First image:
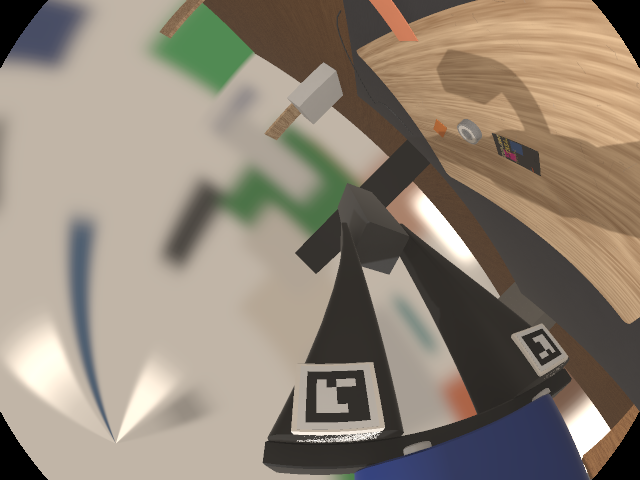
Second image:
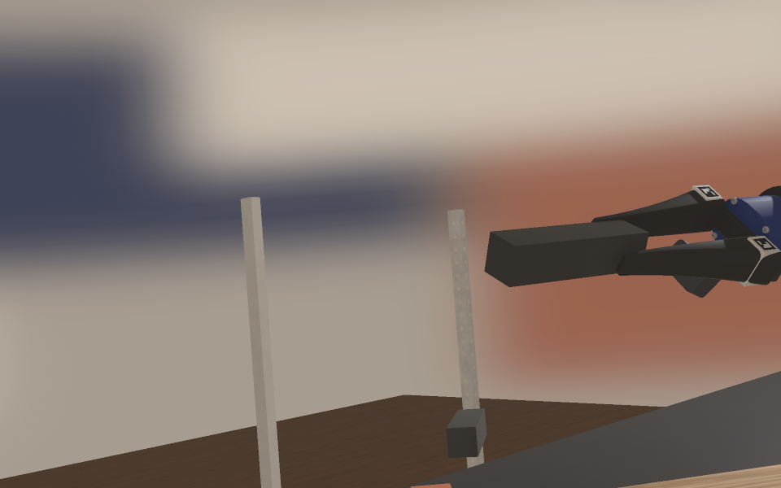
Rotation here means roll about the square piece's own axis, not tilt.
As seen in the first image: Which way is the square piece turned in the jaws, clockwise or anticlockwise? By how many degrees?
19 degrees clockwise
